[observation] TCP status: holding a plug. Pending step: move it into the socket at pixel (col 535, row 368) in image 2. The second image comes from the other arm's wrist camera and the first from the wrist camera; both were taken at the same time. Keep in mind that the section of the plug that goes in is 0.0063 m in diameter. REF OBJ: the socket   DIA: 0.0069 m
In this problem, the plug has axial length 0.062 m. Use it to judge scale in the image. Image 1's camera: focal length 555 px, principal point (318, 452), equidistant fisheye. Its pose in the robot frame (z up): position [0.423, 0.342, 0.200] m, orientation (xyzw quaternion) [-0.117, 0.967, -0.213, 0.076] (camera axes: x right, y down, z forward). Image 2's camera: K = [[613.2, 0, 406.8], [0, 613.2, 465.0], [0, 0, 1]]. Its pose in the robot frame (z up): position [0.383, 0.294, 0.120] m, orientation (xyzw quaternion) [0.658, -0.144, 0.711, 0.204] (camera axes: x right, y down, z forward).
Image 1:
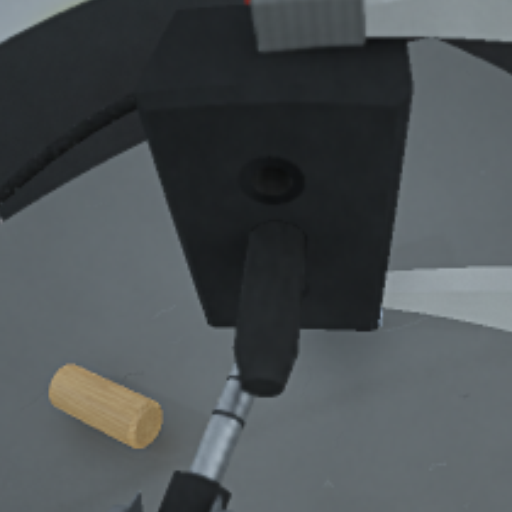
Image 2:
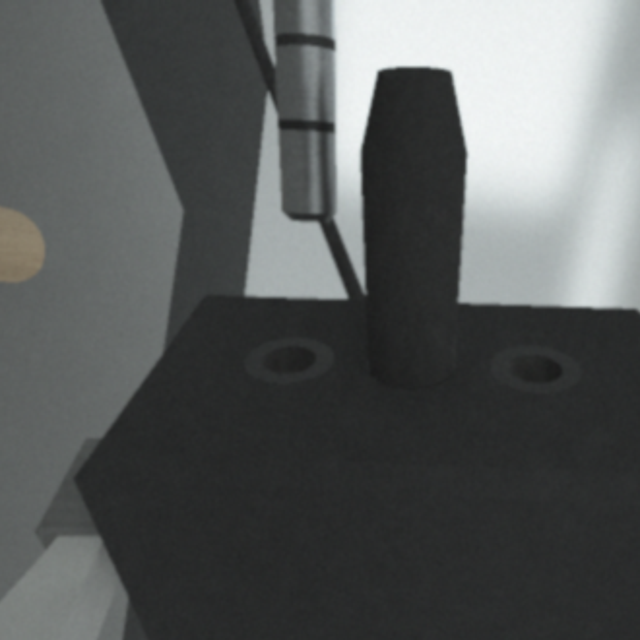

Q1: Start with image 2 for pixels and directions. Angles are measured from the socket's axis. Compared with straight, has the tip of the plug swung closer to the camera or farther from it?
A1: closer
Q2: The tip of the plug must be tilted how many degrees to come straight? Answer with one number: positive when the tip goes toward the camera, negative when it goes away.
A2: -15°
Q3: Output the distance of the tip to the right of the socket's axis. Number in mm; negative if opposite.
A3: -28
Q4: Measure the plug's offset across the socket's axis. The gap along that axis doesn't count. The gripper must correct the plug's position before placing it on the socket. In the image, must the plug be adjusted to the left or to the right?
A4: To the right
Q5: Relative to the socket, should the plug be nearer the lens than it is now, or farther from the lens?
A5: Nearer
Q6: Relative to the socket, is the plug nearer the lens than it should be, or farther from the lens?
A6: Farther
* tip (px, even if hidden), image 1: (259, 345)
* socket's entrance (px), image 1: (271, 181)
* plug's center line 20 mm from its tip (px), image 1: (222, 434)
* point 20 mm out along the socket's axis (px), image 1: (258, 271)
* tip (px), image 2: (309, 220)
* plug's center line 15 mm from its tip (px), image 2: (306, 67)
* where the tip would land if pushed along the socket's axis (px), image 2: (322, 348)
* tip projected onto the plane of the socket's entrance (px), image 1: (267, 277)
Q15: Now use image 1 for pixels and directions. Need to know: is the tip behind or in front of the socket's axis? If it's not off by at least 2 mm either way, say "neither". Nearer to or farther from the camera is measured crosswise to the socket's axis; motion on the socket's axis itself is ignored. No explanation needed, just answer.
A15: behind
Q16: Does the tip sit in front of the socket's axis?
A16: no
